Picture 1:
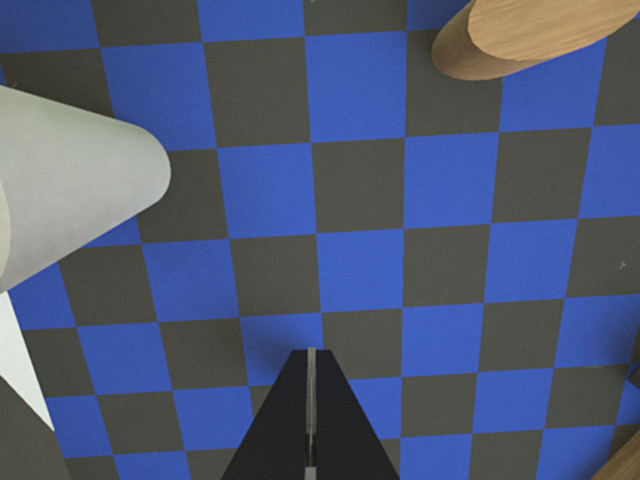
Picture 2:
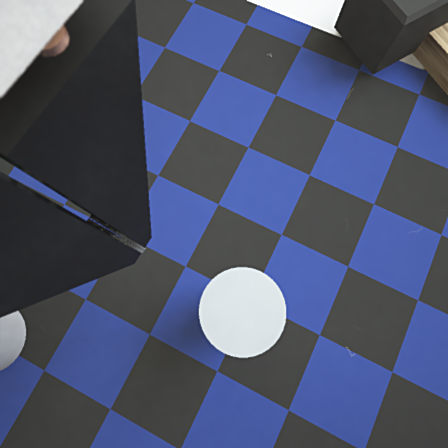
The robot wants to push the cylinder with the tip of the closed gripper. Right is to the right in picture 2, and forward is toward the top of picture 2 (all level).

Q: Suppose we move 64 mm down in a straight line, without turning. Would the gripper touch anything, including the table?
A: No.
